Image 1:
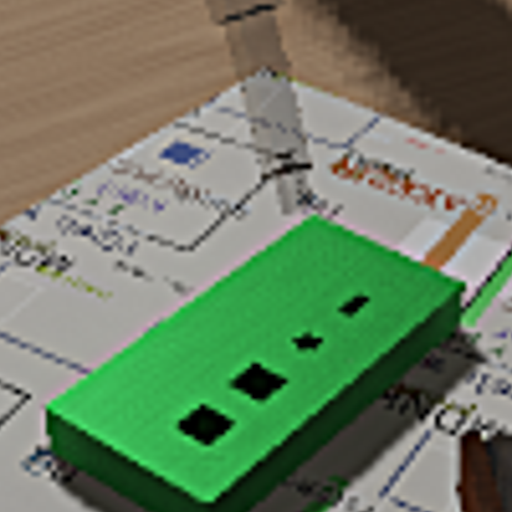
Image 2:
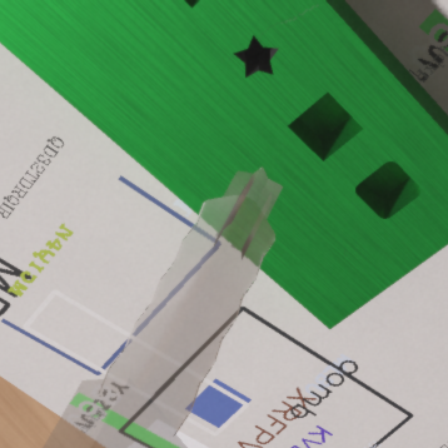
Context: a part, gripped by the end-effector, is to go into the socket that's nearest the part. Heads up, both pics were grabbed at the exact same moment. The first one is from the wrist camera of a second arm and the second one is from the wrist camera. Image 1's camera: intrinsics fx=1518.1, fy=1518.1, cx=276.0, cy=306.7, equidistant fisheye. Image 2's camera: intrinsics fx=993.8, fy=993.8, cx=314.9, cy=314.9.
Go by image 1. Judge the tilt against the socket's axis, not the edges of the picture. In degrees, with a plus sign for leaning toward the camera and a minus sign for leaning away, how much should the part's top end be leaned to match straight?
+17°
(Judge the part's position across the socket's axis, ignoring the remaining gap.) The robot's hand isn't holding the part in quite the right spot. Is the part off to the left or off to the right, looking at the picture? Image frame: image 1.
It's off to the left.
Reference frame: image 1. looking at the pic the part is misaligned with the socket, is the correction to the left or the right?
to the right
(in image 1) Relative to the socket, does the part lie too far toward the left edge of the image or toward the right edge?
It lies too far toward the left edge.
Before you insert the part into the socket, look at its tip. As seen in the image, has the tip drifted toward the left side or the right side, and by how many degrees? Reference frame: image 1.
The right side, 16 degrees
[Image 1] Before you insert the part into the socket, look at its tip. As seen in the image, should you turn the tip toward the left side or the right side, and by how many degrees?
The left side, 16 degrees
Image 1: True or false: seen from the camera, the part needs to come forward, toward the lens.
False
